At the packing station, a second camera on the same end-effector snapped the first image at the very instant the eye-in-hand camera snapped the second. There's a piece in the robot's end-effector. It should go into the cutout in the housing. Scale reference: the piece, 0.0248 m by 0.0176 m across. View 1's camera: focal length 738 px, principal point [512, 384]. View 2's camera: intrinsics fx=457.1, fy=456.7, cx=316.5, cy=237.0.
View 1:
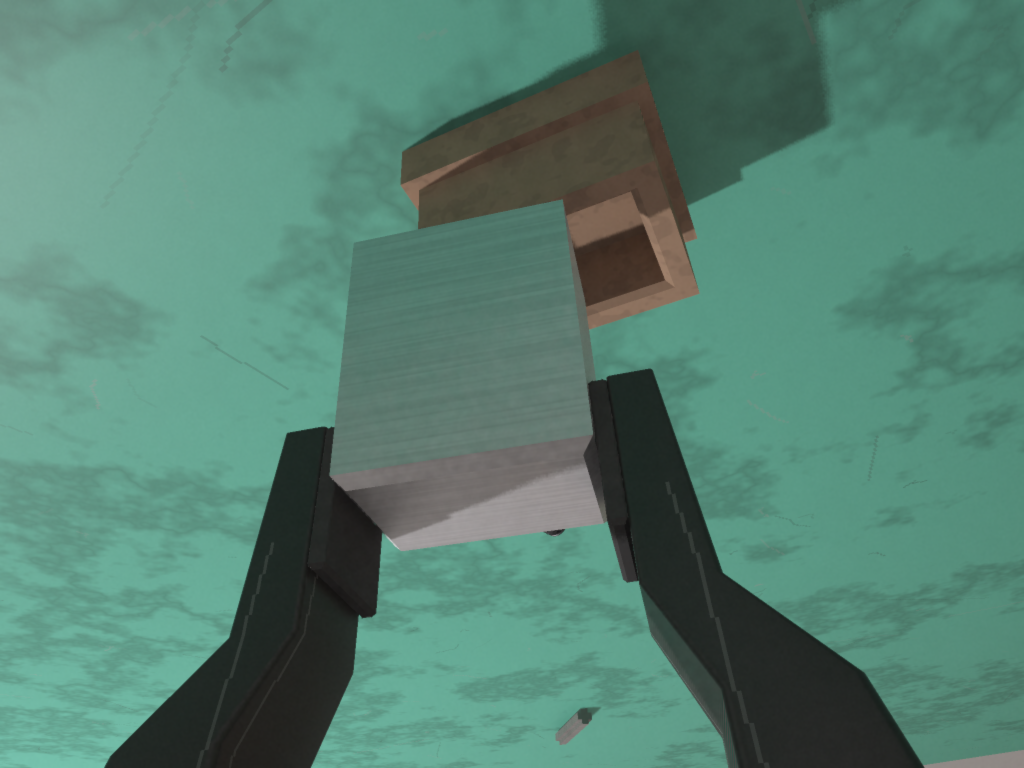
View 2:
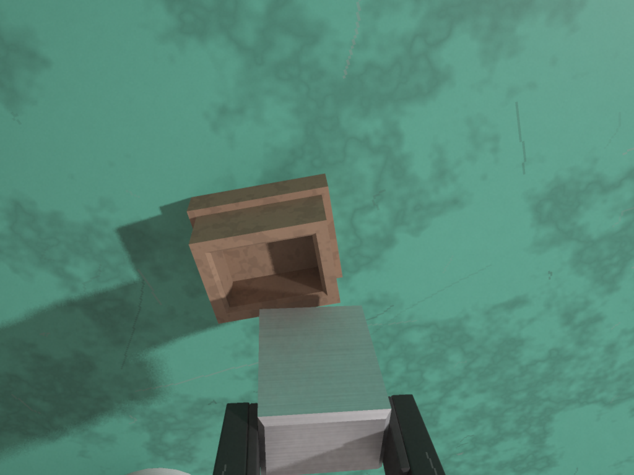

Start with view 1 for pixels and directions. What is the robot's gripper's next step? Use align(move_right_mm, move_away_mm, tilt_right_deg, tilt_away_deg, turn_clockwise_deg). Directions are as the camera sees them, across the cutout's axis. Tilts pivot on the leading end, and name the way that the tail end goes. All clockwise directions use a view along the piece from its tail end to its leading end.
align(11.7, 10.6, 1, -2, -11)
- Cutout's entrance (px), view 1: [565, 273]
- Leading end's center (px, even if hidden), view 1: [475, 266]
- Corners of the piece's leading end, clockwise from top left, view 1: [368, 240], [553, 202], [573, 289], [410, 320]
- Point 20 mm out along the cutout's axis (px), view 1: [580, 385]
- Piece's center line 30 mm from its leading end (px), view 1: [481, 480]
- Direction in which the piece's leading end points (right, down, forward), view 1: [-0.05, -0.82, 0.57]
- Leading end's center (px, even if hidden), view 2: [309, 331]
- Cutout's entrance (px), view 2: [269, 275]
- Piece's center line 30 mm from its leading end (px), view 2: [322, 434]
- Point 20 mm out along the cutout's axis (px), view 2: [268, 331]
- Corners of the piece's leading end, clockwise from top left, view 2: [264, 309], [355, 306], [351, 351], [266, 355]
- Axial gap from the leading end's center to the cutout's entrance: 7.9 mm
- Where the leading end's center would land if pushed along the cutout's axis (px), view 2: [307, 310]
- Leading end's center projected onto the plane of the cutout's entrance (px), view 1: [474, 224]
